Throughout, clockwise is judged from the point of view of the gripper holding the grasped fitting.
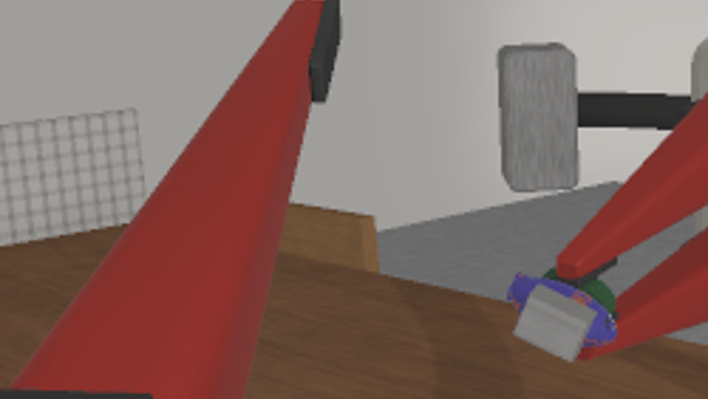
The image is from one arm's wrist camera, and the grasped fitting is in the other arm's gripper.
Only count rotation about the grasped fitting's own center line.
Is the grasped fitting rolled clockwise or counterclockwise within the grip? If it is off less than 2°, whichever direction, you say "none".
Counterclockwise

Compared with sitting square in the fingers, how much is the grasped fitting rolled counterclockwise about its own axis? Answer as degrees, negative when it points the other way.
+25
